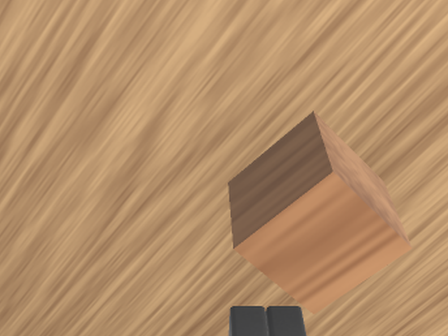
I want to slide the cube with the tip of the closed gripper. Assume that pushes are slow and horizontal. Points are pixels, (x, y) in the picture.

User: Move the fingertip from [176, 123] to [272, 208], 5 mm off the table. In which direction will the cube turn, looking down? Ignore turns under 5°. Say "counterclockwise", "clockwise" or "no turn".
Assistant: counterclockwise
